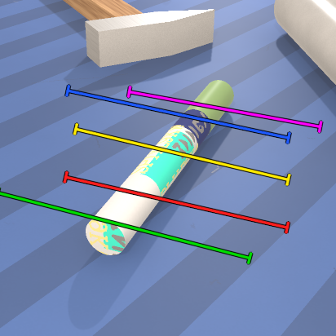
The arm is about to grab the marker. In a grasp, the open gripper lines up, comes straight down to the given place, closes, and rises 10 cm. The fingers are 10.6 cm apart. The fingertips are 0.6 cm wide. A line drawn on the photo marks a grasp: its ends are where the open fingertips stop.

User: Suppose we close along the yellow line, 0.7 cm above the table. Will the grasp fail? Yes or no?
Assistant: No
